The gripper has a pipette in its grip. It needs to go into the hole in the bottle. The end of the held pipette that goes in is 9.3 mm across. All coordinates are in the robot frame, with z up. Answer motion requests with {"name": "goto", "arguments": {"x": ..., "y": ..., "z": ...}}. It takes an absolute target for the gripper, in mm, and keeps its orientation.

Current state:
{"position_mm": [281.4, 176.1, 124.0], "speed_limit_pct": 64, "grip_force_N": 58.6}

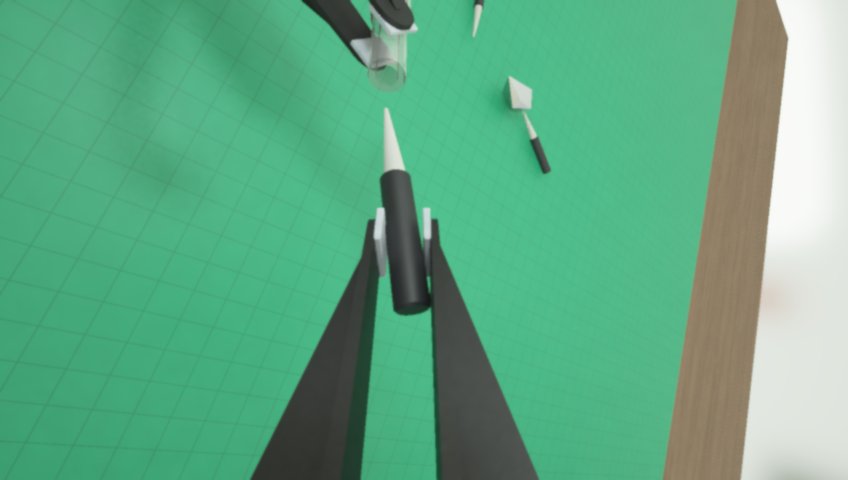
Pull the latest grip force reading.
58.6 N

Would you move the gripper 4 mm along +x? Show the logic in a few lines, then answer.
Now at [281.4, 176.1, 124.0]
Move by [4.0, 0.0, 0.0]
x: 281.4 + 4.0 = 285.4
y: 176.1 + 0.0 = 176.1
z: 124.0 + 0.0 = 124.0
Final answer: {"name": "goto", "arguments": {"x": 285.4, "y": 176.1, "z": 124.0}}
